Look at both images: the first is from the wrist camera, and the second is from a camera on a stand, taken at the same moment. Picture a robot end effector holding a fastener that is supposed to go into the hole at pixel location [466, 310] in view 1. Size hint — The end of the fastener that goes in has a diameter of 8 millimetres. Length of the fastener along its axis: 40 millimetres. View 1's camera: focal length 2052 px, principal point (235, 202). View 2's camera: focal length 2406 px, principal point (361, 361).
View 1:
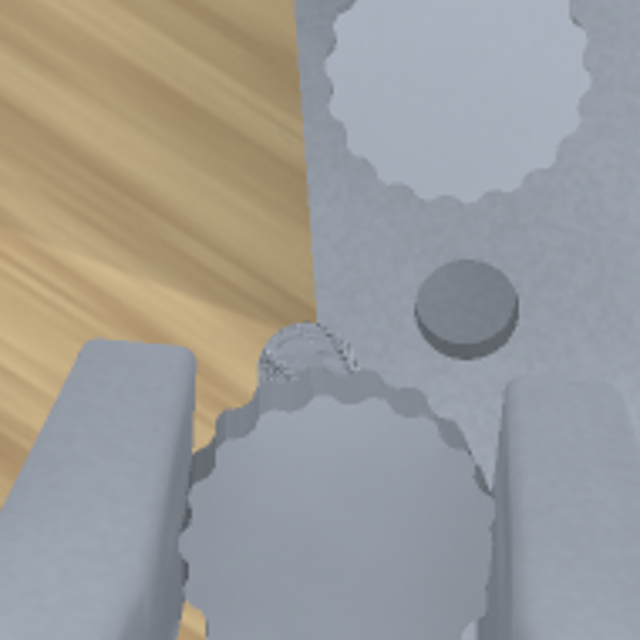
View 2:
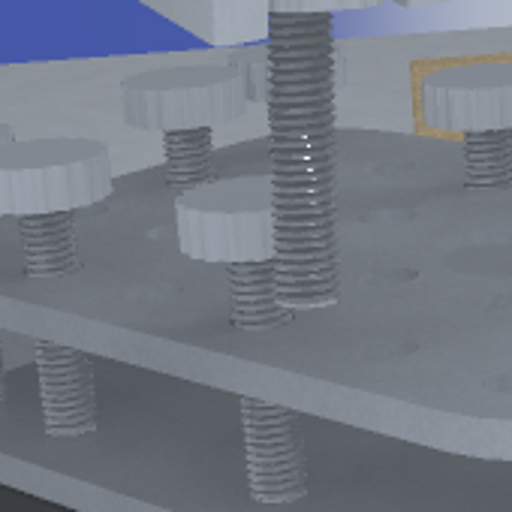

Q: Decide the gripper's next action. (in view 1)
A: Swing the fastener's tail end 5° to the left, pivoting on its tip. Move the fastener 12.8 mm to the right and 2.5 mm toward the viewer. Then guide it straight in.
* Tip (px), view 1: (306, 369)
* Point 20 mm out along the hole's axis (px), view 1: (475, 382)
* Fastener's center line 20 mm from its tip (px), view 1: (320, 446)
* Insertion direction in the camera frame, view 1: [0.08, -0.21, 0.97]
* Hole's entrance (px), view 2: (384, 348)
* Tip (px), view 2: (307, 301)
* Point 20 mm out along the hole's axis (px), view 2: (371, 188)
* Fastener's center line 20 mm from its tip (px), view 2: (302, 129)
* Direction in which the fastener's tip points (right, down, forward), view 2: [0.02, 0.97, 0.23]
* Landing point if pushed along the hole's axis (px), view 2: (314, 380)
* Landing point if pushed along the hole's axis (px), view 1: (311, 335)
